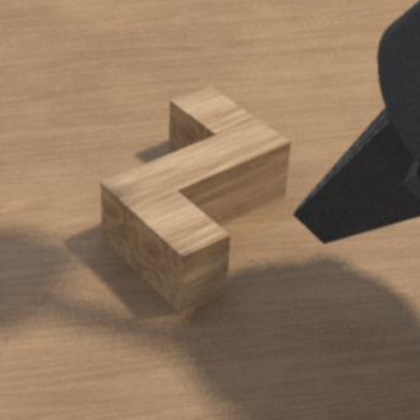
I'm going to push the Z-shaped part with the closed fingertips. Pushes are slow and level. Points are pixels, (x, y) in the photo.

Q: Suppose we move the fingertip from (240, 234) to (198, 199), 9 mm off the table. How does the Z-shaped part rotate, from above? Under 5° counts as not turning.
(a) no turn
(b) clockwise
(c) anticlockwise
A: a
